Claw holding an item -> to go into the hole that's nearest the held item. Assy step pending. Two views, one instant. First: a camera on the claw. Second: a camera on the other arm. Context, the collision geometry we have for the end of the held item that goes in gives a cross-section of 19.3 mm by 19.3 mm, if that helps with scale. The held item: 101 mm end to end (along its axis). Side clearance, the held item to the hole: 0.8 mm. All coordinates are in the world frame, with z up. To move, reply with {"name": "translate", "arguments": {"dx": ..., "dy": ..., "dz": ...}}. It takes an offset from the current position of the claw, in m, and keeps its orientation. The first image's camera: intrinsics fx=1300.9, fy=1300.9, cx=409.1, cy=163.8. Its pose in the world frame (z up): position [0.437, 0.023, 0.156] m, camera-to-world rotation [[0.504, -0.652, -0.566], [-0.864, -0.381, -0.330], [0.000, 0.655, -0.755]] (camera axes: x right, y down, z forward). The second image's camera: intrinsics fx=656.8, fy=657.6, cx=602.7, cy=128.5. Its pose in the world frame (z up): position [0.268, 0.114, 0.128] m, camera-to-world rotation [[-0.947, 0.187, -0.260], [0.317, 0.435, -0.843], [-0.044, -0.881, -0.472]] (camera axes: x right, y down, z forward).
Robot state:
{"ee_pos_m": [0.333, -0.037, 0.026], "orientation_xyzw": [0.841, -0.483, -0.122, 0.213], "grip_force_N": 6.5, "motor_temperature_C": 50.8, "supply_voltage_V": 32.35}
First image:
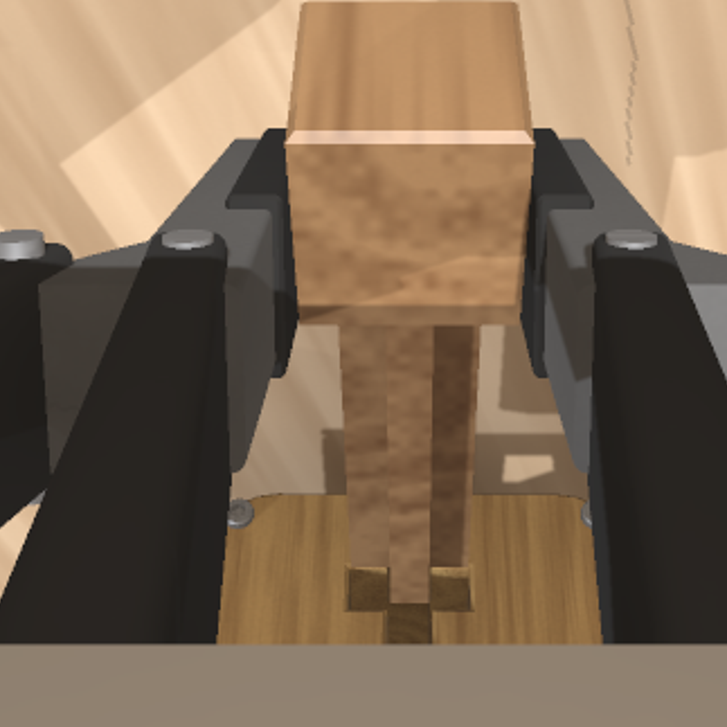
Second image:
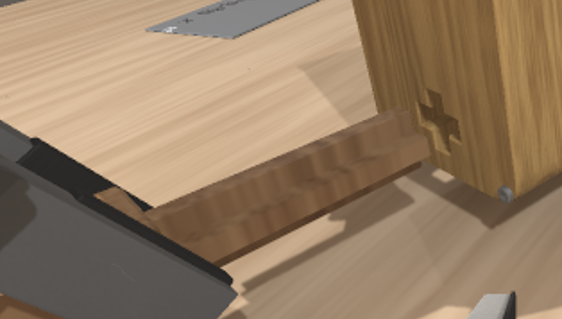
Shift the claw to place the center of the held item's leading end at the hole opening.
{"name": "translate", "arguments": {"dx": -0.009, "dy": -0.005, "dz": 0.001}}
